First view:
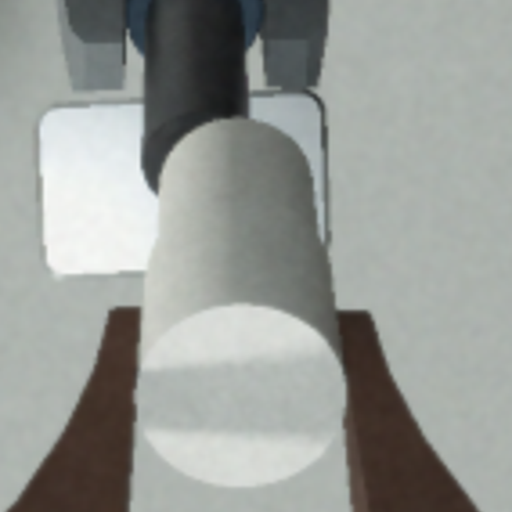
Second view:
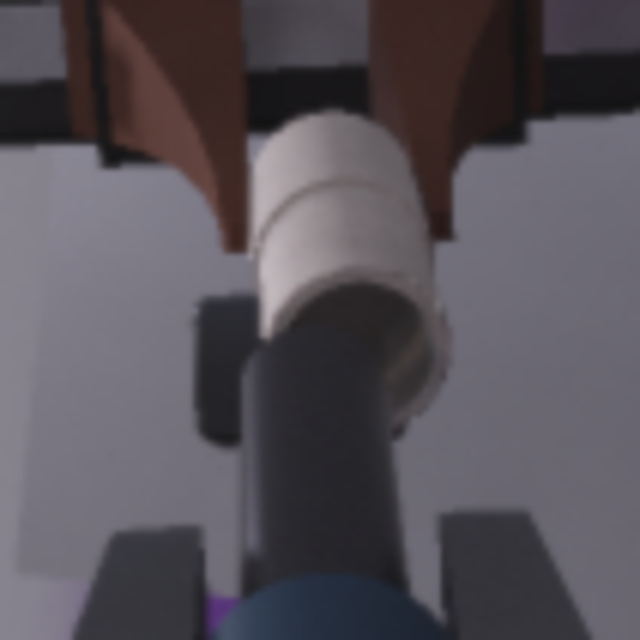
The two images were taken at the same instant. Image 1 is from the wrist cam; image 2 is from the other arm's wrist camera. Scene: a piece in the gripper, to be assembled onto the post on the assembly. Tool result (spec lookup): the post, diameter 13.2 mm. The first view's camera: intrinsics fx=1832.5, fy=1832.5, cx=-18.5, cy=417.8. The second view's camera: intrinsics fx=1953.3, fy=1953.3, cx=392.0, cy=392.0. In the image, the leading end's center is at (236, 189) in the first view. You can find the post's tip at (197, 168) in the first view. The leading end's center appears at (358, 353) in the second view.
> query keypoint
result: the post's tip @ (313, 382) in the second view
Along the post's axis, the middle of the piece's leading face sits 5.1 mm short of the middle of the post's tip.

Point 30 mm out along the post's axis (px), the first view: (200, 309)
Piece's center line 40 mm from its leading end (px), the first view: (239, 354)
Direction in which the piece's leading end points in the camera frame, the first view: [0.11, -0.50, 0.86]
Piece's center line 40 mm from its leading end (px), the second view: (335, 215)
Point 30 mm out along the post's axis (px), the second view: (306, 238)
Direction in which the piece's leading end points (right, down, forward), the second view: [0.08, 0.40, -0.91]
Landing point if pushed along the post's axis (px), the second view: (361, 380)
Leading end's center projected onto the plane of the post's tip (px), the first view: (234, 167)
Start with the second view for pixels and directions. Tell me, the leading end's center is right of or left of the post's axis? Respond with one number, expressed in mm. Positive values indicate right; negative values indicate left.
4.3
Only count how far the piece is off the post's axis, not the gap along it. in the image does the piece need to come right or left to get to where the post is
left
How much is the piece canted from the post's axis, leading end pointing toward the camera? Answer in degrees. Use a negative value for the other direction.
6
